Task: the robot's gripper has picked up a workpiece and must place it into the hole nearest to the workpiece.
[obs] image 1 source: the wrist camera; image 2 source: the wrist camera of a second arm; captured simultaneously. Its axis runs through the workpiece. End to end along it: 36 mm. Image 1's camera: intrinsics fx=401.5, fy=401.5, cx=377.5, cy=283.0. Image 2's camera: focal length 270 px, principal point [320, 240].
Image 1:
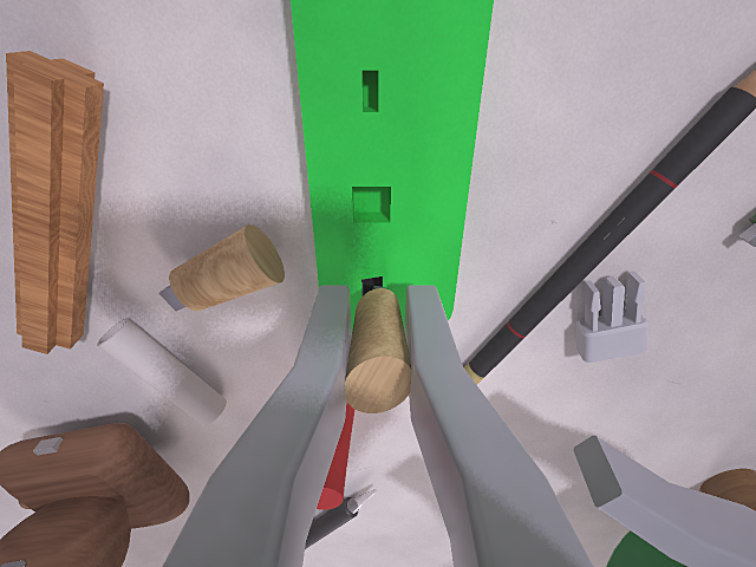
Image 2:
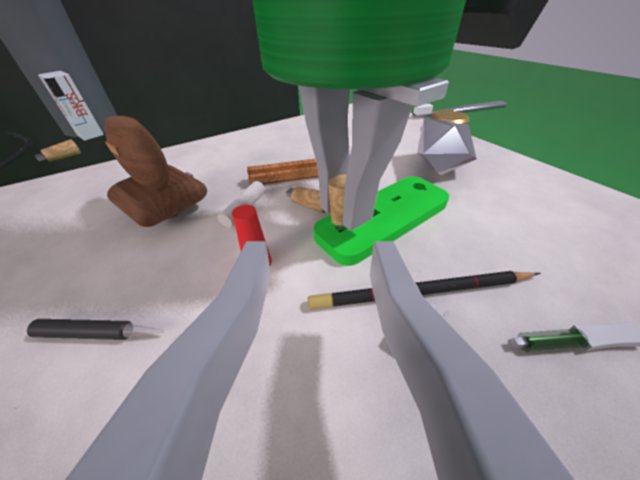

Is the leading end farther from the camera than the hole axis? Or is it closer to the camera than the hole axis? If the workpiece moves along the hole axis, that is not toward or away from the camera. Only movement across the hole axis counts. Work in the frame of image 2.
closer
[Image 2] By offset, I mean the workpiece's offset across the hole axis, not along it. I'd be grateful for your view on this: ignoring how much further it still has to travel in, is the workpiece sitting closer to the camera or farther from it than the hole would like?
closer
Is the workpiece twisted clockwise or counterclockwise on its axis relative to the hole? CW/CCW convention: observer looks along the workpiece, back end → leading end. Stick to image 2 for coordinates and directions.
clockwise
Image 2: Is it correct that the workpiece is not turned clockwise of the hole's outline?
No
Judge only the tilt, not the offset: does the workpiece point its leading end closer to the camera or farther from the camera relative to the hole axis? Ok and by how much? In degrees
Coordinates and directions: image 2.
farther, 0.4 degrees
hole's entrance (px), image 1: [372, 289]
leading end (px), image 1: [376, 295]
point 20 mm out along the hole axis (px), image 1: [371, 333]
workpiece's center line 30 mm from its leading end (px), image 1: [378, 367]
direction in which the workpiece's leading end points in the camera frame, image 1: [-0.01, -0.56, 0.83]
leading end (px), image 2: [342, 227]
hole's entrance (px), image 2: [342, 227]
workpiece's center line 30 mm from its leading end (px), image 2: [344, 190]
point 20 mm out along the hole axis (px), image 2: [343, 203]
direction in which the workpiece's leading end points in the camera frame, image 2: [0.02, 0.72, 0.69]
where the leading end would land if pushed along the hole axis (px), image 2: [342, 228]
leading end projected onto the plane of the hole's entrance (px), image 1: [376, 292]
